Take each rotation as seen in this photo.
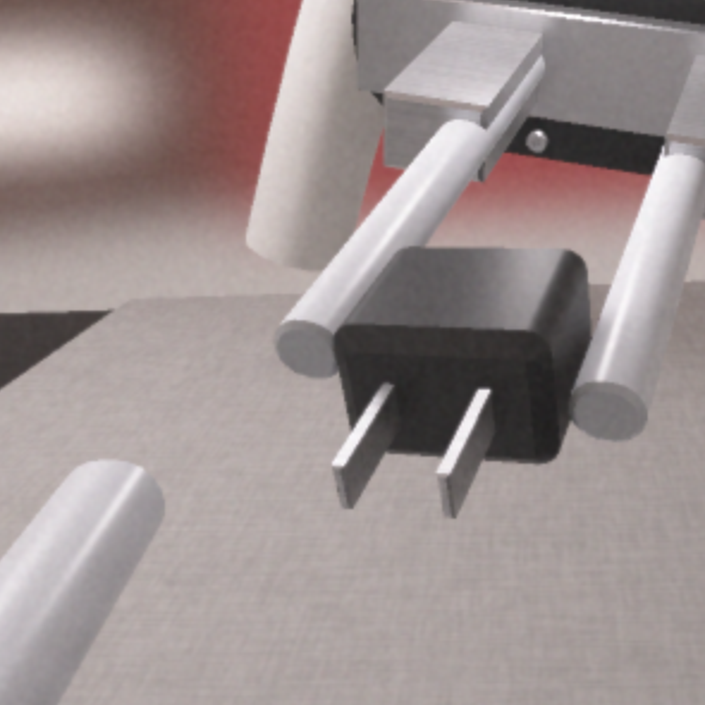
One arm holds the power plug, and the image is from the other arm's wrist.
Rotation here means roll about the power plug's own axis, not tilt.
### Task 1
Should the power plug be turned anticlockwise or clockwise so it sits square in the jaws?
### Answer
Clockwise

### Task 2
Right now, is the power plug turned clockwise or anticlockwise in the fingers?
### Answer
Anticlockwise

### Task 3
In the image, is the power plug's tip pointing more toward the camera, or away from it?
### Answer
Toward
